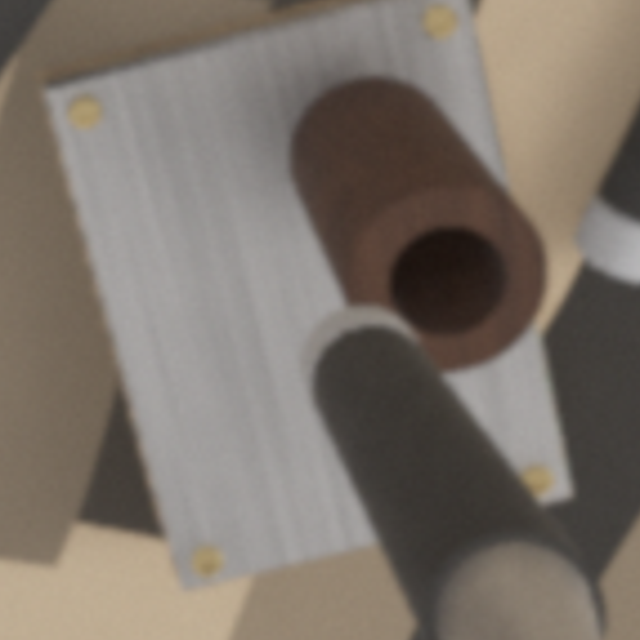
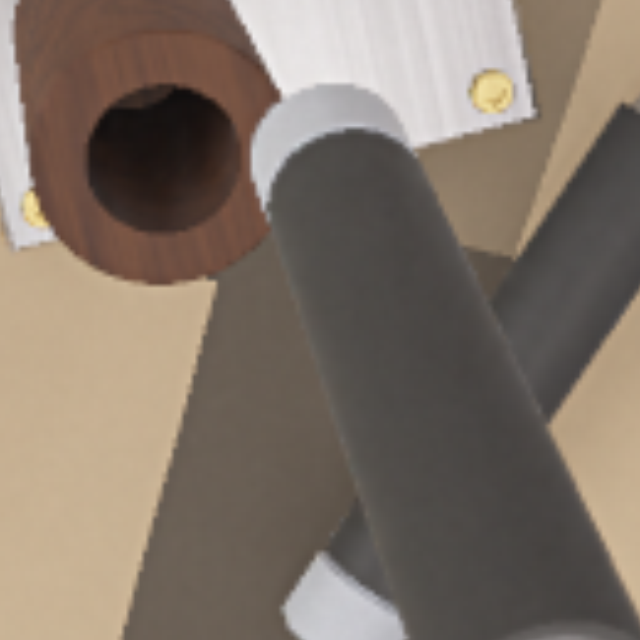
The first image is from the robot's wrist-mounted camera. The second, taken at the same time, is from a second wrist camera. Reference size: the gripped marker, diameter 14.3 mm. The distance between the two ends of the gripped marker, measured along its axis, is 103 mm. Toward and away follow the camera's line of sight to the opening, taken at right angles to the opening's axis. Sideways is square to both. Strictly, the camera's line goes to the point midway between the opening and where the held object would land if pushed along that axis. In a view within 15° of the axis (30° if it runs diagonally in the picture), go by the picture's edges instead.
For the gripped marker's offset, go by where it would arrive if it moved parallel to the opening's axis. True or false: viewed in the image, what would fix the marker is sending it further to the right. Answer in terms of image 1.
True
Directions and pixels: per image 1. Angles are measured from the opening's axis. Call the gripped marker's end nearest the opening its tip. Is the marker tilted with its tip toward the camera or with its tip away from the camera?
It's tilted 9° with its tip away from the camera.
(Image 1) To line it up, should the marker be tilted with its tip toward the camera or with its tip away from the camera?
Tilt it 9° with its tip toward the camera.
